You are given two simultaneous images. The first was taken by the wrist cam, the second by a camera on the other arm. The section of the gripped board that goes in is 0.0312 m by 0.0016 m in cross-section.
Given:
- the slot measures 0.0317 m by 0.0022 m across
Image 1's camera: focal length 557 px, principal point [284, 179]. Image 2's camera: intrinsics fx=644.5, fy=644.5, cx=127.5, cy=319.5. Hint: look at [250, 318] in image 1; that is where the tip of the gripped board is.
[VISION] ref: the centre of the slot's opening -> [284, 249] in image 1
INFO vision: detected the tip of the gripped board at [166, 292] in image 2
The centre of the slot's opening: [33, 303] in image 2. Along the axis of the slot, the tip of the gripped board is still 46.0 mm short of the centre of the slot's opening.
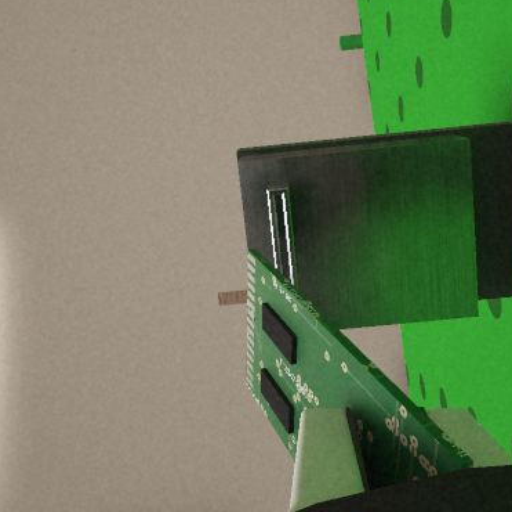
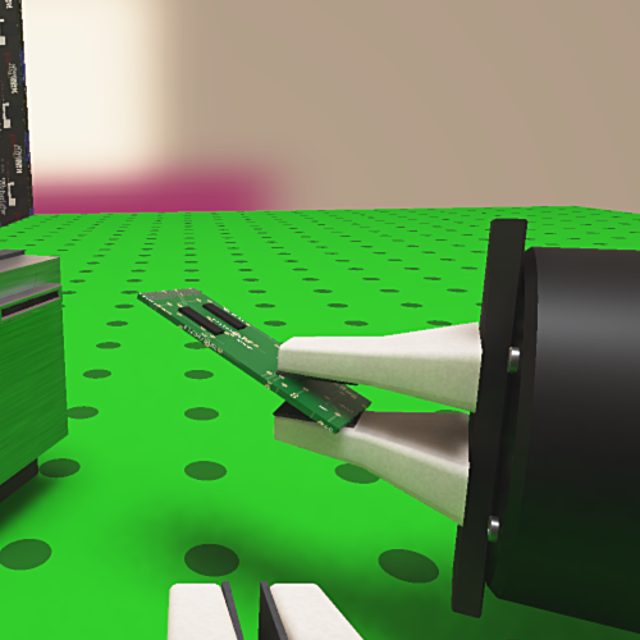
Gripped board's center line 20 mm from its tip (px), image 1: [293, 373]
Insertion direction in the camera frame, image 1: [0.00, -0.16, 0.99]
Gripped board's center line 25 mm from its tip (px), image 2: [238, 339]
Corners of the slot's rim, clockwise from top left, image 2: [2, 310], [59, 290], [60, 296], [3, 318]
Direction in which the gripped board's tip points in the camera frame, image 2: [-0.74, -0.52, 0.43]
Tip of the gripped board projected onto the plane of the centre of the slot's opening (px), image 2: [31, 282]
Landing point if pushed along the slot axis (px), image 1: [260, 253]
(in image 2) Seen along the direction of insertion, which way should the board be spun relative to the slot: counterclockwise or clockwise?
It should be spun counterclockwise.
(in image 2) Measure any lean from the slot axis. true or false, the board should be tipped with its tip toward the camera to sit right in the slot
true
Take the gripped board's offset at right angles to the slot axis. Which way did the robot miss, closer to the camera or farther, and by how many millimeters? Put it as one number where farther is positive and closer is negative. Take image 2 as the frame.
-2 mm
